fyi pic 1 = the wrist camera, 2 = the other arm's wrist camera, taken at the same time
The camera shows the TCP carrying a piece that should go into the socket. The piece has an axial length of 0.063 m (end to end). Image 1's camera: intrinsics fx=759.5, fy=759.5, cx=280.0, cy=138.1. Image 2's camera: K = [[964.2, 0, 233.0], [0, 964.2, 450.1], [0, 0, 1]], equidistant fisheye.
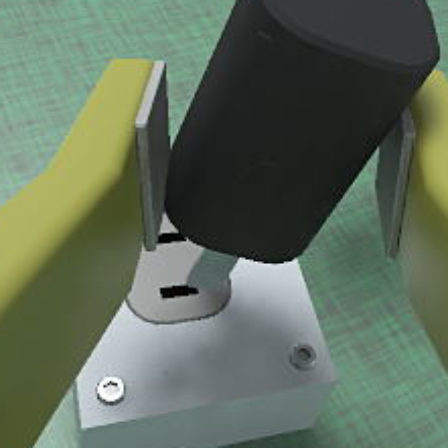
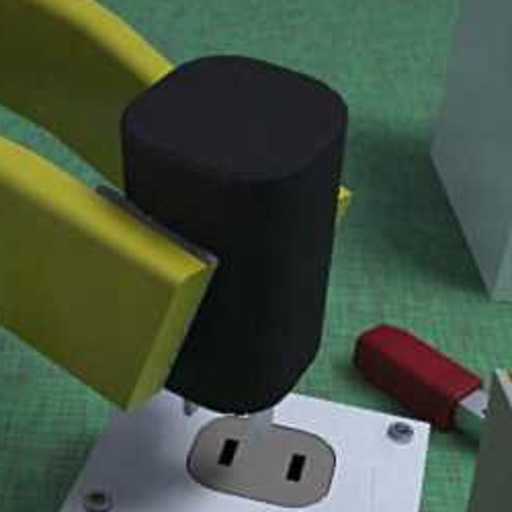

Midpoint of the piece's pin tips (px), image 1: [203, 258]
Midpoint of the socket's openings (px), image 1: [173, 263]
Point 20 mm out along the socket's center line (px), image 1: [183, 202]
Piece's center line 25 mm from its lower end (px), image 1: [251, 174]
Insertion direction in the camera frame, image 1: [-0.19, 0.67, 0.71]
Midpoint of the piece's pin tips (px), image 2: [227, 420]
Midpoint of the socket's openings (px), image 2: [262, 459]
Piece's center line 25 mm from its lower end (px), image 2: [230, 317]
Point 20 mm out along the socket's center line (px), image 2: [274, 372]
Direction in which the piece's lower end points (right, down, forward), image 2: [-0.02, 0.60, 0.80]
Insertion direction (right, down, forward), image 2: [-0.09, 0.74, 0.67]
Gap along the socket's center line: 10.7 mm
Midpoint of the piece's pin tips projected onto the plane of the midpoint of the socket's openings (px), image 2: [223, 464]
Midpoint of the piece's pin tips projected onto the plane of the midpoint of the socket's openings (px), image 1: [197, 288]
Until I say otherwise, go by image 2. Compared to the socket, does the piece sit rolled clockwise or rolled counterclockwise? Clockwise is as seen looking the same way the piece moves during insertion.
Clockwise
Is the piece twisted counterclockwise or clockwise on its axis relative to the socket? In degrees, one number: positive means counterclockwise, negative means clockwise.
-16.9
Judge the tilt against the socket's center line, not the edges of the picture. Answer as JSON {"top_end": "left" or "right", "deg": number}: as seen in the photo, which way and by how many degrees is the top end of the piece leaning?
{"top_end": "left", "deg": 2.7}
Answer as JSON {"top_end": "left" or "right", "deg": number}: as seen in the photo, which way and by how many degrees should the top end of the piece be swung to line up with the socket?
{"top_end": "right", "deg": 2.7}
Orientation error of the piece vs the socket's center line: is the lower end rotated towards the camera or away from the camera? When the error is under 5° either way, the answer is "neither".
Away
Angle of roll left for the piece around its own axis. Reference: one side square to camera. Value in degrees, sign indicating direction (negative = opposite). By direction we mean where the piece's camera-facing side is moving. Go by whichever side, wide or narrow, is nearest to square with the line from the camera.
30.2
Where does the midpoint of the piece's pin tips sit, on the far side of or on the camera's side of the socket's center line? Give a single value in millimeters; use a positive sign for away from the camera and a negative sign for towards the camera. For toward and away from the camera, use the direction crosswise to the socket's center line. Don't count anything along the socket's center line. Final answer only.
-2.7
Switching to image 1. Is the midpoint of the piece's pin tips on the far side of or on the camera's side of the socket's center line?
Camera's side
